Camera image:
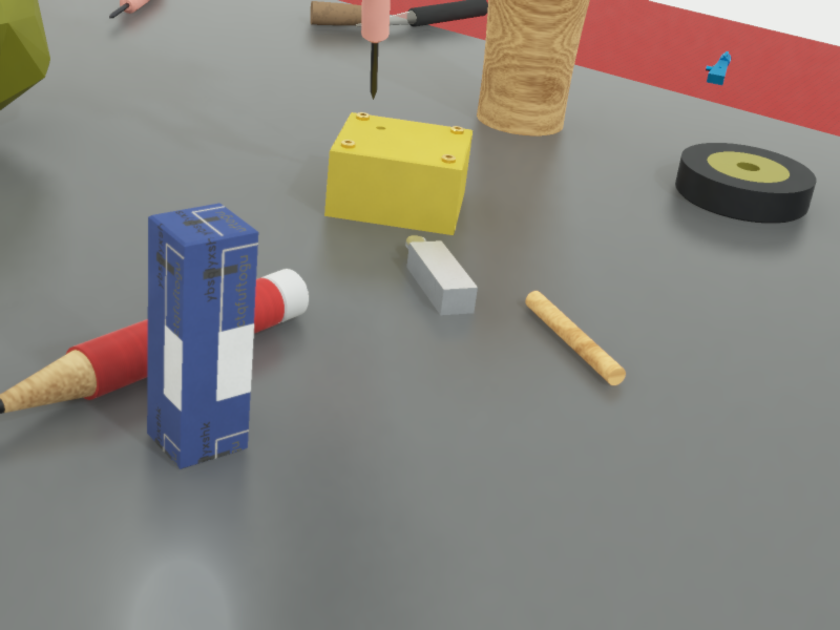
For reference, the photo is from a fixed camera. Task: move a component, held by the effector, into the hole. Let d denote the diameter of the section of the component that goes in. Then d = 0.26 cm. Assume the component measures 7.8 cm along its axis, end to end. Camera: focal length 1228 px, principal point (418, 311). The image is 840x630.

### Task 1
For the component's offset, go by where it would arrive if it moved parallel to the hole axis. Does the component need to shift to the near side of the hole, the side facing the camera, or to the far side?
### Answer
far

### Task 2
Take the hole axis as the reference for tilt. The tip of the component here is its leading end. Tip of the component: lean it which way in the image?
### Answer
Left

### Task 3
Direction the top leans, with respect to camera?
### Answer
Toward the camera.

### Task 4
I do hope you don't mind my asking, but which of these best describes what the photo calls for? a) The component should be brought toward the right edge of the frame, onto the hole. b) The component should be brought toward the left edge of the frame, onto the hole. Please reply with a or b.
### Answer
a

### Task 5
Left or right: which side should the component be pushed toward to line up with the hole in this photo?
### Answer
right
